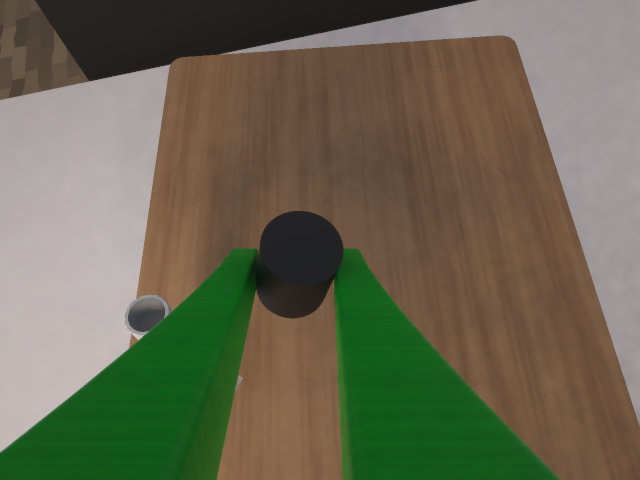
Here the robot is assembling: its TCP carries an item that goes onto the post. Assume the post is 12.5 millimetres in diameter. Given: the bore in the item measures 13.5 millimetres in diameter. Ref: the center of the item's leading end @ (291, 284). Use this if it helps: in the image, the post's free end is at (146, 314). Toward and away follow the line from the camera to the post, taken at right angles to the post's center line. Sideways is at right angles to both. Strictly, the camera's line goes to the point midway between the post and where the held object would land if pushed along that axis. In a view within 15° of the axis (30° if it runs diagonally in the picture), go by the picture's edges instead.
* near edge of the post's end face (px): (153, 332)
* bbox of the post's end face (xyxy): [123, 294, 169, 335]
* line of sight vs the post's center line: 30°
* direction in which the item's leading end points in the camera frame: [-0.17, 0.48, 0.86]
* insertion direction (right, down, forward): [0.00, 0.52, 0.86]
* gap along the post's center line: 13.6 mm
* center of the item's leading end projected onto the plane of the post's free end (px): (294, 305)
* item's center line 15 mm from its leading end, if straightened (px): (288, 256)
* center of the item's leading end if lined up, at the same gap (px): (129, 294)

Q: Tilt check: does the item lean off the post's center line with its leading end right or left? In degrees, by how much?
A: 7° left

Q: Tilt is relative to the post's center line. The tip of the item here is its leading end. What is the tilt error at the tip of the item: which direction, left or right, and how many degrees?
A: Left, 7°

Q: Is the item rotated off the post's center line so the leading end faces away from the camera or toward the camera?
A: away

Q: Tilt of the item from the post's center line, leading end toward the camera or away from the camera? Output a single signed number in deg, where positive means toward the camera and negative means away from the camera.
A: -6
